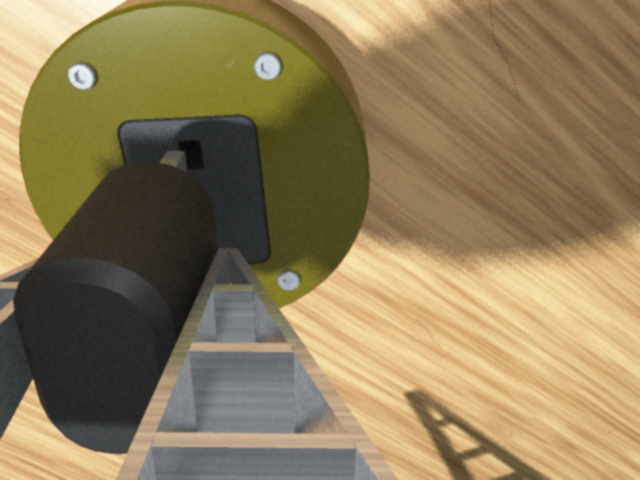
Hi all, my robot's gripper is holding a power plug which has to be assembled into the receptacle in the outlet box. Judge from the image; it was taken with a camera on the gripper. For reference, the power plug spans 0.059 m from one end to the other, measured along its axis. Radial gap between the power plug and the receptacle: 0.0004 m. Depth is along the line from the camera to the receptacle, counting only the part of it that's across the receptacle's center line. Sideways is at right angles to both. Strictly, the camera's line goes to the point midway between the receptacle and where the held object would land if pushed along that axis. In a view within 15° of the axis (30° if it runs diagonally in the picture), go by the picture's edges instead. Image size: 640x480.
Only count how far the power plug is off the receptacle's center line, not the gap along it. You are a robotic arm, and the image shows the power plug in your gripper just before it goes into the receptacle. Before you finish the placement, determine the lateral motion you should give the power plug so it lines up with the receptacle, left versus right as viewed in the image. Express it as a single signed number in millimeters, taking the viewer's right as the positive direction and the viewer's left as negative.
+2.6 mm

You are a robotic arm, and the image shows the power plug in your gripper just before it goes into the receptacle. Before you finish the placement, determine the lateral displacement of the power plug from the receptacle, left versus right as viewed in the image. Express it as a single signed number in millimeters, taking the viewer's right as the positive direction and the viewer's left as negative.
-2.6 mm

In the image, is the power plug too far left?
Yes

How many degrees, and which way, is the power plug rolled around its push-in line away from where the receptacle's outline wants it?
4.0° clockwise.

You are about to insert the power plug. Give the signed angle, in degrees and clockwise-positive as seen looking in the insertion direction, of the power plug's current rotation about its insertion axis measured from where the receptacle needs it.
+4.0°

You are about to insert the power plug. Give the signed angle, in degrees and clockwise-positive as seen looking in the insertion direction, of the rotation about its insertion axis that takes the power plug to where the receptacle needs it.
-4.0°
